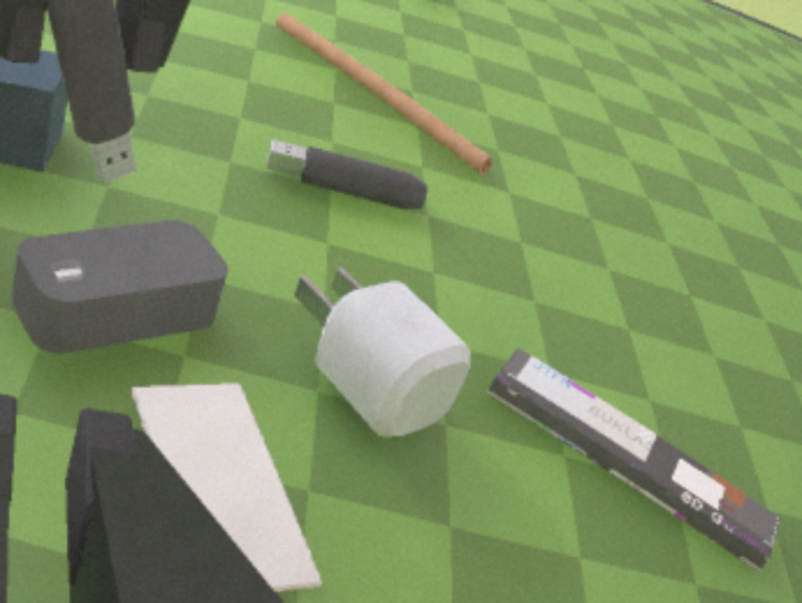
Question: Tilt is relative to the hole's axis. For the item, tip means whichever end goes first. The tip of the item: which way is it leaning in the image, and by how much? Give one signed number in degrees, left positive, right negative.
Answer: -16.8°
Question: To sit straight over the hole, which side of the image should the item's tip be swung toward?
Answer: Left
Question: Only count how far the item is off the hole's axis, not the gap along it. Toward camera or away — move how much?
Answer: 3.8 mm toward the camera.
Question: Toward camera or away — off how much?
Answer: 3.8 mm away from the camera.
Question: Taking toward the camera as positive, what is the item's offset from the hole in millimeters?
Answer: -3.8 mm
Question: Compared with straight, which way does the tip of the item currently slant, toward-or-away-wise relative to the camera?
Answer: Away from the camera
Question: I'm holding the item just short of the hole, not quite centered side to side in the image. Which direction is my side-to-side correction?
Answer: Leftward.
